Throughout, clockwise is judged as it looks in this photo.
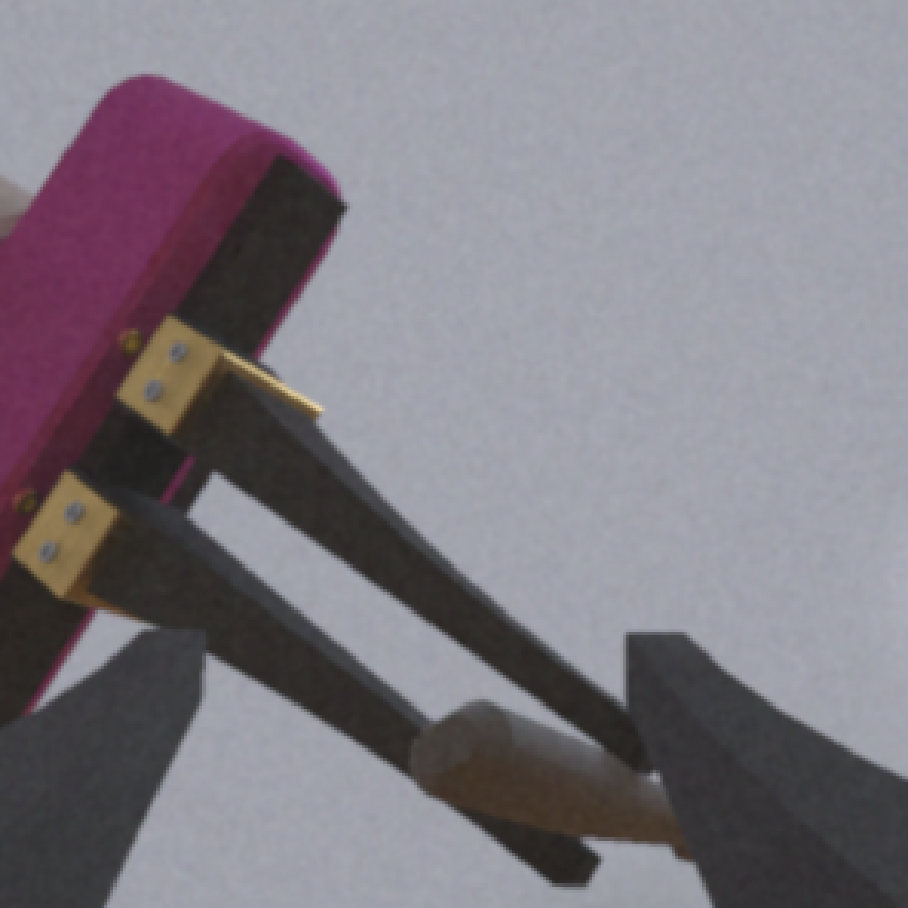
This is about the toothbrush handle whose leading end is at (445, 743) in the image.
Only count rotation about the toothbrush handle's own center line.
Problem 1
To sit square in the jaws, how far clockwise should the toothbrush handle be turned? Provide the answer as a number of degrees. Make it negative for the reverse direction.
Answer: -30
